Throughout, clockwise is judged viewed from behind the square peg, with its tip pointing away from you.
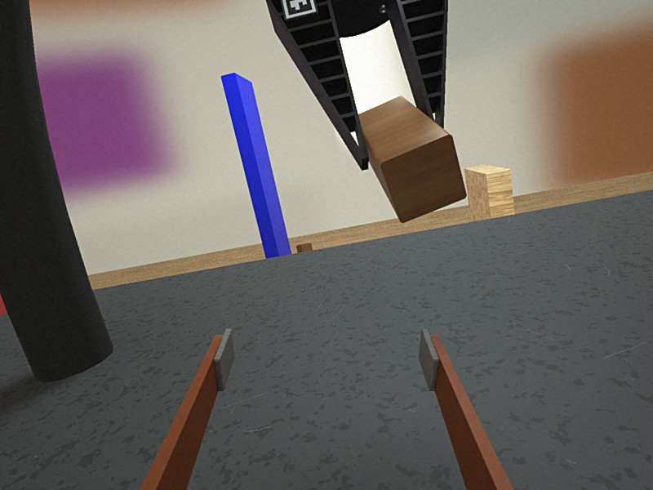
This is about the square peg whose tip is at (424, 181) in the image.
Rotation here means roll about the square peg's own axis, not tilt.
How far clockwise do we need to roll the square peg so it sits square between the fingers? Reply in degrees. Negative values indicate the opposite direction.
-11
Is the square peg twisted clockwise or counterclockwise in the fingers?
Clockwise
